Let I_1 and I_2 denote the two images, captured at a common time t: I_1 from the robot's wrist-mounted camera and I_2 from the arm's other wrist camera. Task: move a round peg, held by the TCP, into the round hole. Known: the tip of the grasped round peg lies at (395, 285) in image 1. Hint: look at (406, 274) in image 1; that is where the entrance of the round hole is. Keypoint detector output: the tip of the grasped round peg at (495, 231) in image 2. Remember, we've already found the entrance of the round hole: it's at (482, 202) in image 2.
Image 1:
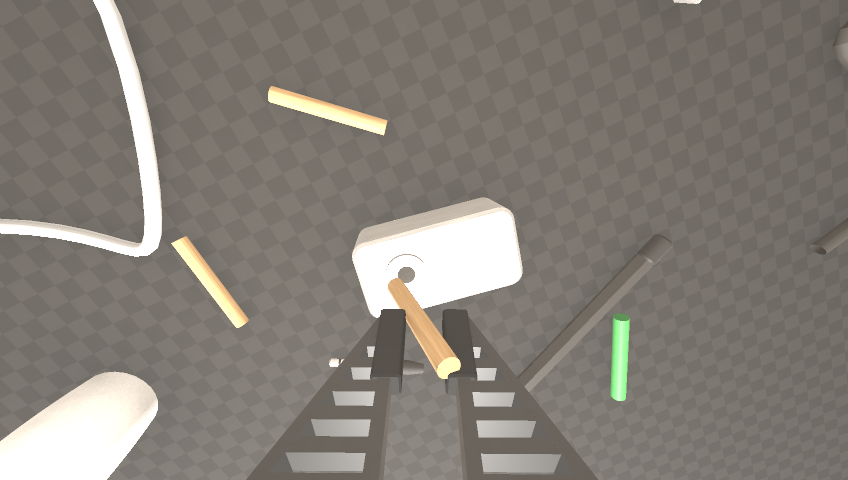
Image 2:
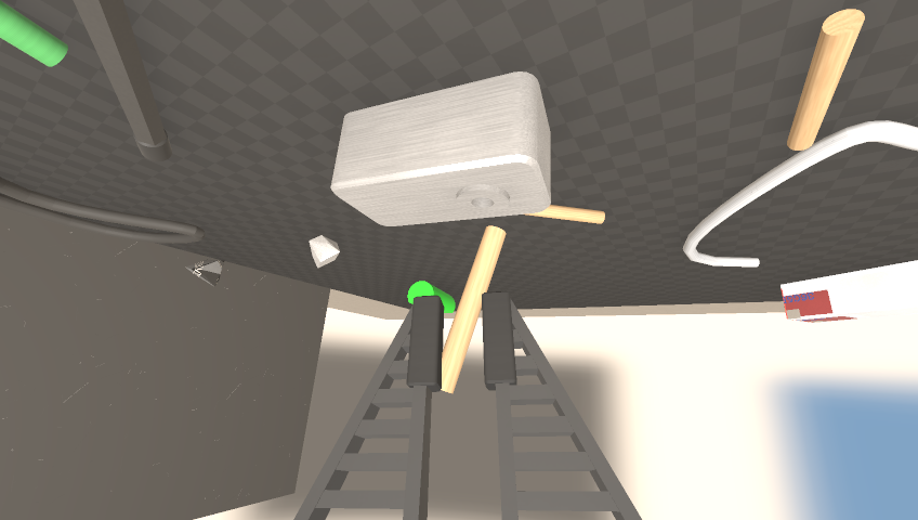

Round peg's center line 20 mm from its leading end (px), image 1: (414, 315)
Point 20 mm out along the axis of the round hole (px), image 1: (409, 298)
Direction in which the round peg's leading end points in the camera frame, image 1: [-0.35, -0.30, 0.89]
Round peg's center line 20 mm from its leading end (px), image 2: (472, 298)
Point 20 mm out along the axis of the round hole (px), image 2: (478, 270)
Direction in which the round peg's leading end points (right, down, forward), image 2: [0.33, -0.90, 0.29]
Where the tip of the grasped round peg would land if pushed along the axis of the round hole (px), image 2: (497, 202)
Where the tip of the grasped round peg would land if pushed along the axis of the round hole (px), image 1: (395, 276)
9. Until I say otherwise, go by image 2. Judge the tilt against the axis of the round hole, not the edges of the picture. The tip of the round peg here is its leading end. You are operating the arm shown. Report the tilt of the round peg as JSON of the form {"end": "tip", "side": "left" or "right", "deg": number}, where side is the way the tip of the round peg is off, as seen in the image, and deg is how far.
{"end": "tip", "side": "right", "deg": 15.3}
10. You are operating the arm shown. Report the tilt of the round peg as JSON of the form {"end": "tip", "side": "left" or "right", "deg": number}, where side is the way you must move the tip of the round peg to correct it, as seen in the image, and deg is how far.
{"end": "tip", "side": "left", "deg": 15.3}
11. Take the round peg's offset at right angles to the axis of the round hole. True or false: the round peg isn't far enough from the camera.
True
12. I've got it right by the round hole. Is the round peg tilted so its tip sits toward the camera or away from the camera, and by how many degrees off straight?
Tip away from the camera, 1.7°
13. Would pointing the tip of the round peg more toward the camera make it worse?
No
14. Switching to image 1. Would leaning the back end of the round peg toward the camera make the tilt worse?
No
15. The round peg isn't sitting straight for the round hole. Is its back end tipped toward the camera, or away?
Away
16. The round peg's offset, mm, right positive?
-4.2 mm
